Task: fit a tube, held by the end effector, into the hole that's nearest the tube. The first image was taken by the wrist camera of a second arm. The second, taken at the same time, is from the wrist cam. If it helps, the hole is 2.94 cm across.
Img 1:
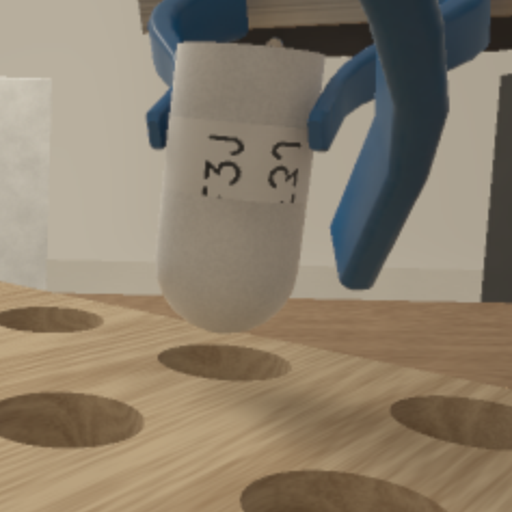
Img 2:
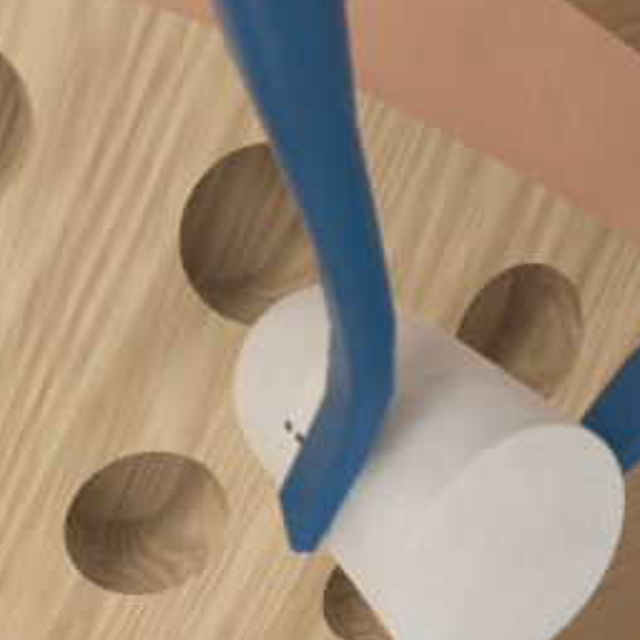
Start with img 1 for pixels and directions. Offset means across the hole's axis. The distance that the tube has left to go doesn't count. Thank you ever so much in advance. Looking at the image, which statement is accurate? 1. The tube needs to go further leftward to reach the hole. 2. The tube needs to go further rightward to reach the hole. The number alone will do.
2

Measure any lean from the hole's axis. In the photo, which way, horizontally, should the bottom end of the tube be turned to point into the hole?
Right

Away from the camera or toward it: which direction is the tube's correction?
Away from the camera.
